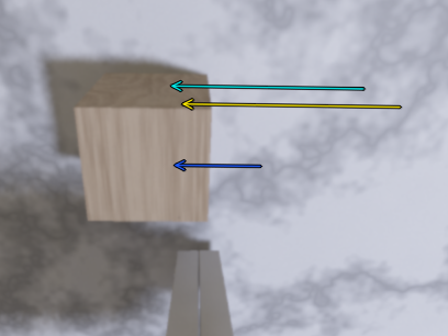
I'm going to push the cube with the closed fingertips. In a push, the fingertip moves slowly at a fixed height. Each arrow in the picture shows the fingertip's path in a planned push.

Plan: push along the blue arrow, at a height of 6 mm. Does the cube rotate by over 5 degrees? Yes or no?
Yes
